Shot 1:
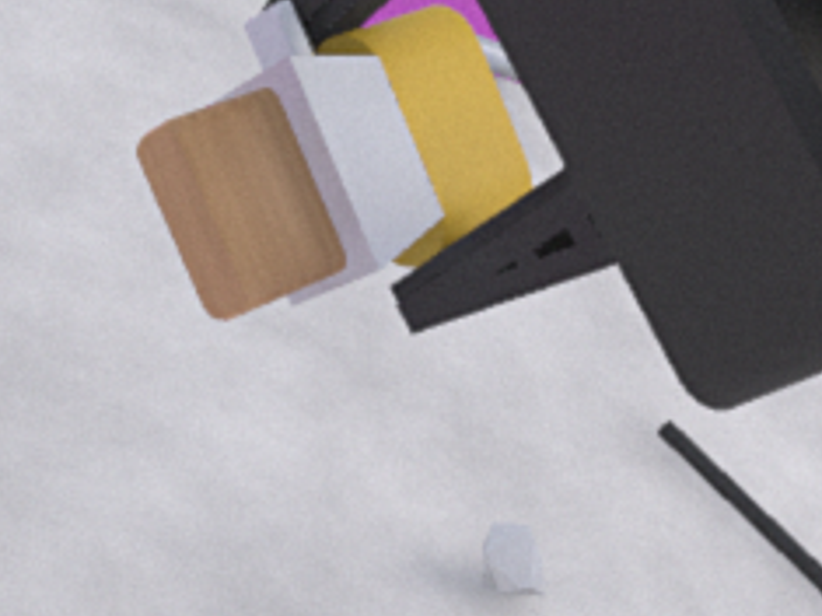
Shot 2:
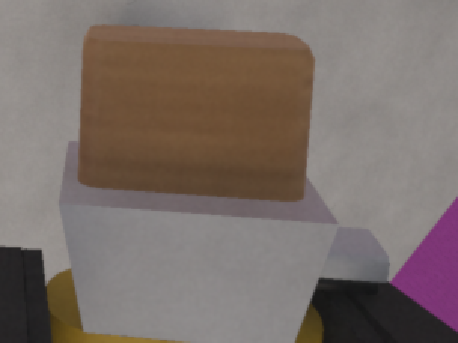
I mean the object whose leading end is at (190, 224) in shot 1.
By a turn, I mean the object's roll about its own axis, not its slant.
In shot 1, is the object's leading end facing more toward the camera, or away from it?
toward

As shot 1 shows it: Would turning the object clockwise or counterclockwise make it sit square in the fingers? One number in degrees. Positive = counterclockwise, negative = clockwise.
8.0
